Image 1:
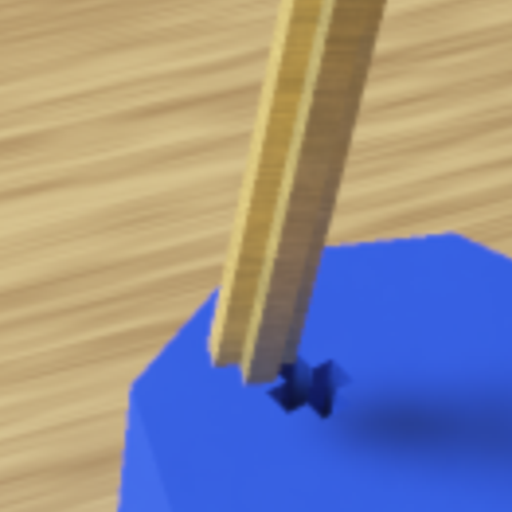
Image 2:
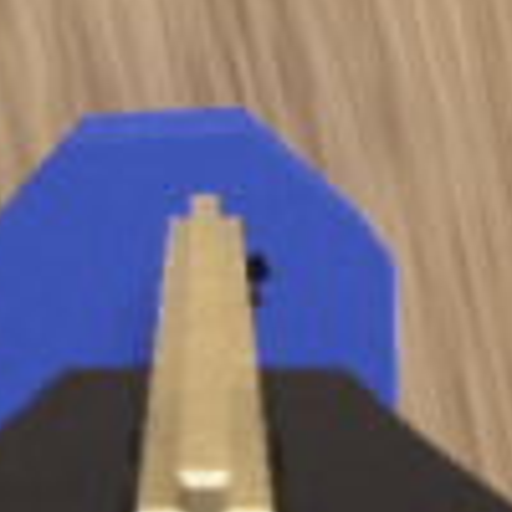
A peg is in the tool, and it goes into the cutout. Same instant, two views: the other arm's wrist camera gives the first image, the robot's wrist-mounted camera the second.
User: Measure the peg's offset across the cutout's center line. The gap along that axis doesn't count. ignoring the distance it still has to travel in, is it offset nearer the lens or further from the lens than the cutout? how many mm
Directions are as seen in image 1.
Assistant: nearer the lens, 6.6 mm

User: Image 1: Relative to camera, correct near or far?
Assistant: Far

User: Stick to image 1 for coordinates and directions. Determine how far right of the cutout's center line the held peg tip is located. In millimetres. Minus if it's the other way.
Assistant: -6.7

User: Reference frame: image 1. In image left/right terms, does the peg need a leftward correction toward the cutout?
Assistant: No

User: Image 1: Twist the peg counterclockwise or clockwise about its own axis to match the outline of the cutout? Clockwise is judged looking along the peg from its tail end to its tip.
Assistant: counterclockwise

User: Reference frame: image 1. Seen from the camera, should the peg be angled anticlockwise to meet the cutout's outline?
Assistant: Yes

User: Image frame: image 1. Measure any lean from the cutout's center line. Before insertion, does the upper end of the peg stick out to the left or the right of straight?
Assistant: right

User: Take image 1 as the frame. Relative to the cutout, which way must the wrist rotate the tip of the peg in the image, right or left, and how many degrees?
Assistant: Right, 3 degrees
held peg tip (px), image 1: [250, 357]
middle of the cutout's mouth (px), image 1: [310, 386]
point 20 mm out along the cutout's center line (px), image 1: [335, 250]
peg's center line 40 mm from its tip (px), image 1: [322, 49]
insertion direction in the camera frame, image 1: [-0.06, 0.67, 0.74]
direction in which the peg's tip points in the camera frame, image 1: [-0.11, 0.67, 0.73]
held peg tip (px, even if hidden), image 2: [204, 228]
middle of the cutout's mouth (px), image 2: [234, 279]
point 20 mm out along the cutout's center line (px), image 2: [239, 316]
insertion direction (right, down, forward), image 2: [-0.01, -0.09, 1.00]
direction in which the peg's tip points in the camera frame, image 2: [0.00, -0.14, 0.99]
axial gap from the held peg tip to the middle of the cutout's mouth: 9.4 mm
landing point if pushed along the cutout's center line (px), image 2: [204, 215]
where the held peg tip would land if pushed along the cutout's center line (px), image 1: [241, 419]

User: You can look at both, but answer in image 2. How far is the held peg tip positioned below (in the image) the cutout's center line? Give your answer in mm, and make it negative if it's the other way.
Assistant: -8.5

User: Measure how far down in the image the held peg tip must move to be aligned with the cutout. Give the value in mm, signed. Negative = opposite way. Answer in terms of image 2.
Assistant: 8.5

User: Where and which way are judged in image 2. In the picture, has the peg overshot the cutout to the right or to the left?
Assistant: It has overshot to the left.

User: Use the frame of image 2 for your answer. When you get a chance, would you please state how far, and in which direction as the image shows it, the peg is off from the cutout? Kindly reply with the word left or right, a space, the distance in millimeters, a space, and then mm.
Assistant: left 3.9 mm
